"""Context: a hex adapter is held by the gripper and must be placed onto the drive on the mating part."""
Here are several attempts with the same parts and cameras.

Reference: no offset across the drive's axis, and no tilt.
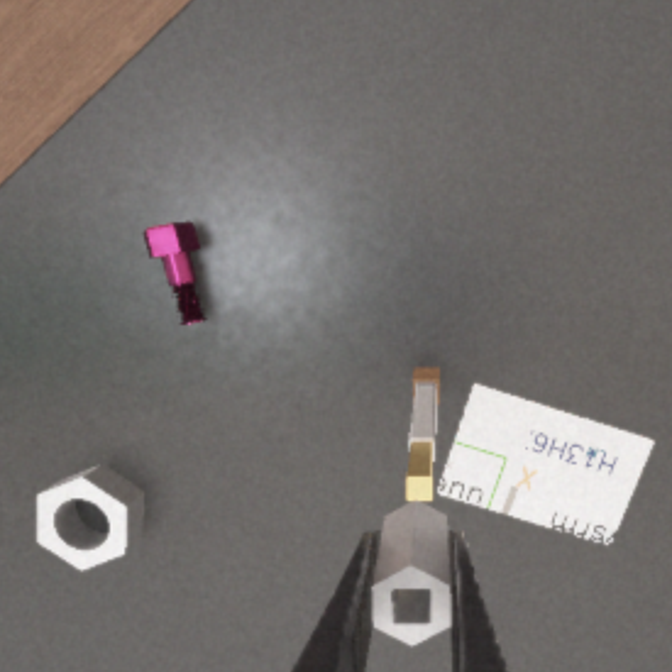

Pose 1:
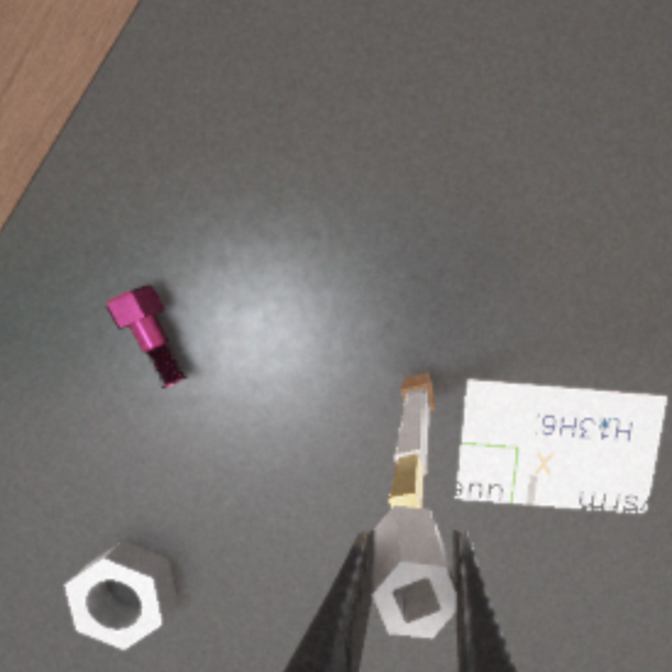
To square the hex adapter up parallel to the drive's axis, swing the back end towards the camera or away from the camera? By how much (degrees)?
4 deg away

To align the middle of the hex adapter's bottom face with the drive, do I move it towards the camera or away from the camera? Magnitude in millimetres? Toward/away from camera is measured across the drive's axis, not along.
0.5 mm away

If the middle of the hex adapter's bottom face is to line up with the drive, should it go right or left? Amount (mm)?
1.1 mm left

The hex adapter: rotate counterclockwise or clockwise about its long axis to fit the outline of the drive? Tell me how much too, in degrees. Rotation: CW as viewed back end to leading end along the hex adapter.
7 deg clockwise

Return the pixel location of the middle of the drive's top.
(405, 507)

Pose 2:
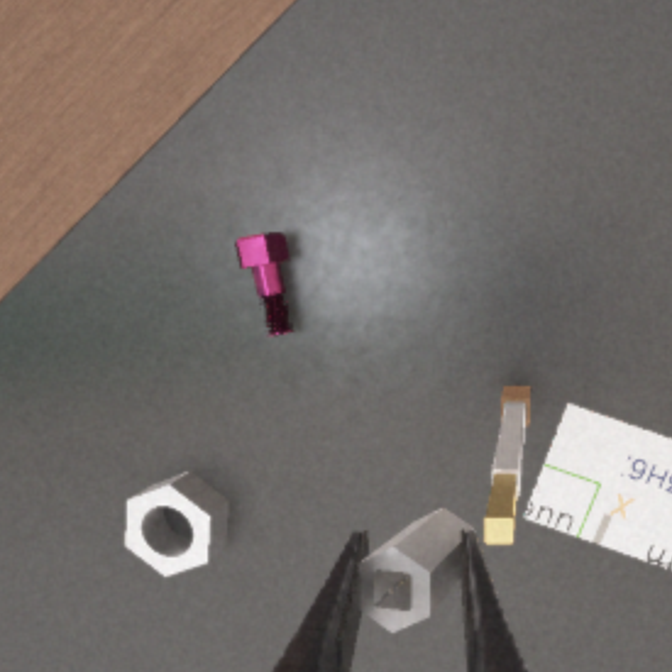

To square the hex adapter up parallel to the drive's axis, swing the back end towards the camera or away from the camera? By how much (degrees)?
6 deg away

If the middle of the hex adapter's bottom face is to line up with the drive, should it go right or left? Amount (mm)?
11.4 mm right

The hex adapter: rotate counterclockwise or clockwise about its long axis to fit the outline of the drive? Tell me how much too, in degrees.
0 deg

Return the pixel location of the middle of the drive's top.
(498, 530)

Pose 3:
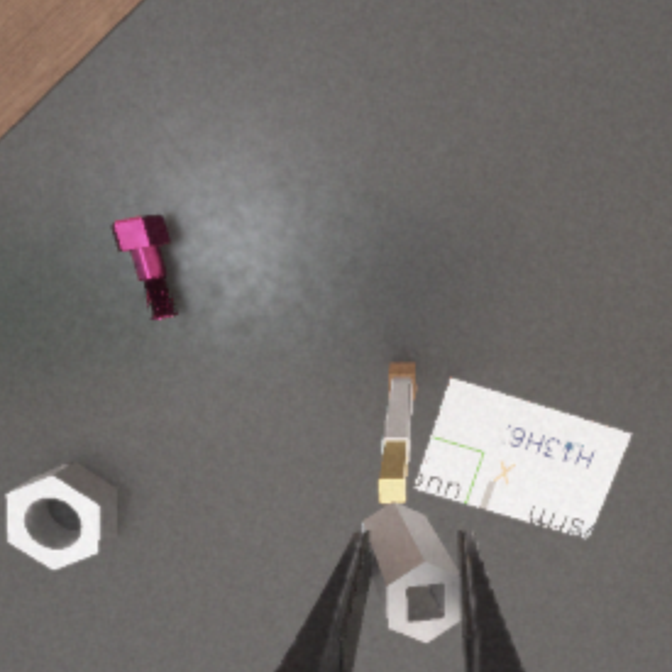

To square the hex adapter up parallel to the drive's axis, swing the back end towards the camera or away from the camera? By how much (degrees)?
4 deg away

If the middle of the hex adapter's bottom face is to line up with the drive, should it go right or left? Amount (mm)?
1.4 mm left

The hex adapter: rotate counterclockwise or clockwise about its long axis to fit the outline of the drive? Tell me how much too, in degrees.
0 deg

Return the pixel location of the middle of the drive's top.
(392, 490)

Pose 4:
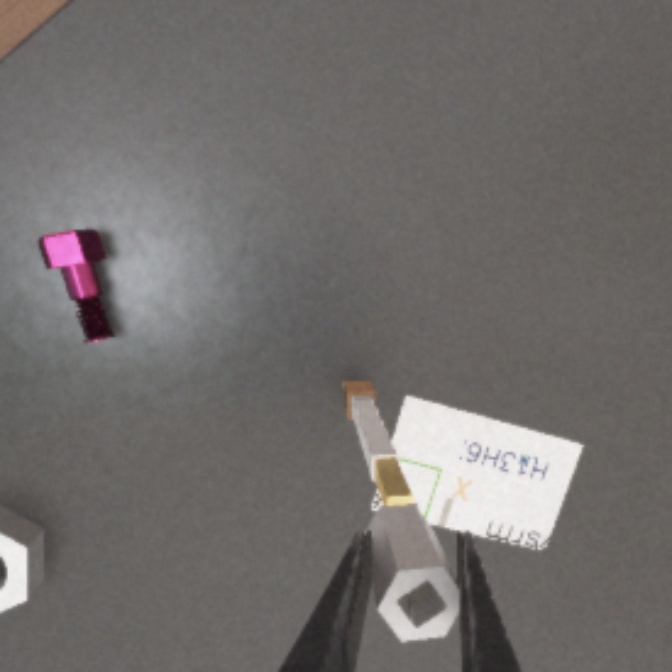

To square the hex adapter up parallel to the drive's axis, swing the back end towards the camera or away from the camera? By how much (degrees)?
0 deg

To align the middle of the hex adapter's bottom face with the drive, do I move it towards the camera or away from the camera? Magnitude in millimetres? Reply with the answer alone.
1.6 mm away

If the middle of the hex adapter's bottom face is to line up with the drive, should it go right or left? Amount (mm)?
2.4 mm right

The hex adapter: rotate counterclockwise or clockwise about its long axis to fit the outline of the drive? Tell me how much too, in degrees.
31 deg clockwise

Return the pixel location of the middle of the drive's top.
(400, 508)

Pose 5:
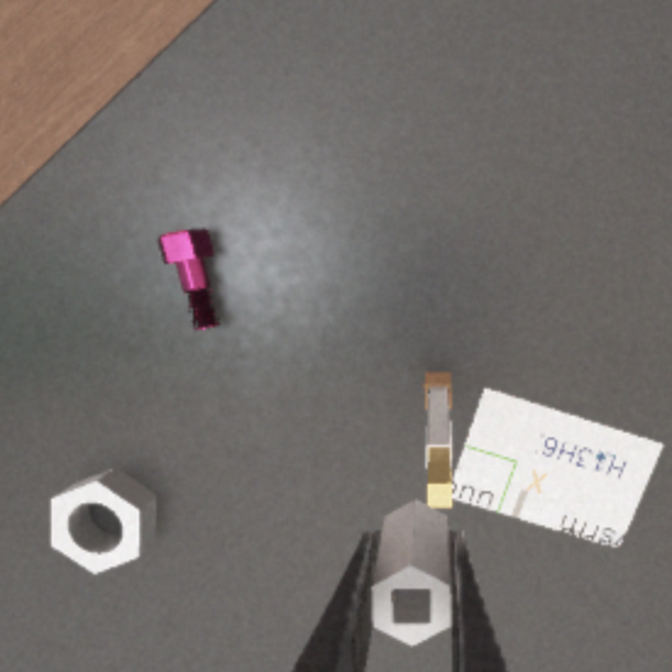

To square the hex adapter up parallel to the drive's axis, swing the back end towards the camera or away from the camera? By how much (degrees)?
0 deg

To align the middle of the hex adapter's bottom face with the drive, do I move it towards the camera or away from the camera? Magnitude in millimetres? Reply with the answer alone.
2.3 mm away

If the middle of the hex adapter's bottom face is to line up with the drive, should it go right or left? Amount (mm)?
5.3 mm right

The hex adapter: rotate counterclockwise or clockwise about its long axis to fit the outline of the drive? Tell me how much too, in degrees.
0 deg

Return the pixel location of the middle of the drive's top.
(440, 495)

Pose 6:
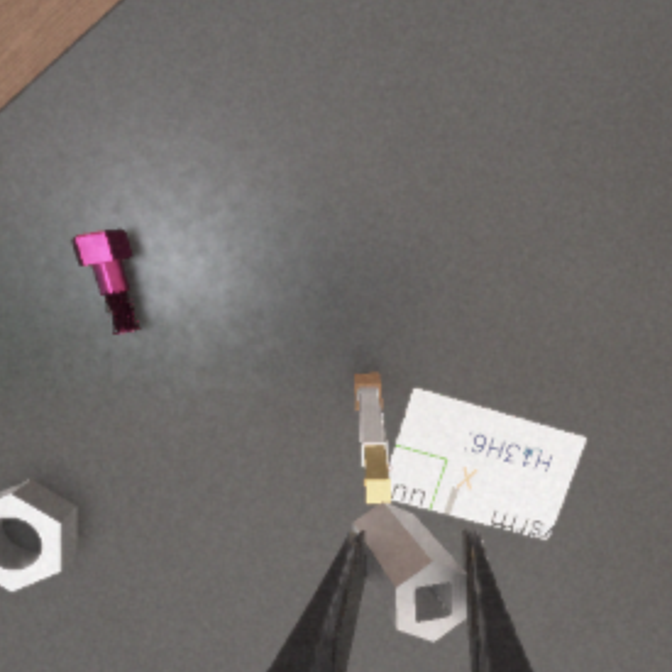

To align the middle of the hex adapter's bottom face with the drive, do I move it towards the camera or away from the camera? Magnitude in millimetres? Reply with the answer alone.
2.0 mm away

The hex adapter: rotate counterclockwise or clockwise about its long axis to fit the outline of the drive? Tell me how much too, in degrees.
0 deg

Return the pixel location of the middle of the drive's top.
(378, 491)
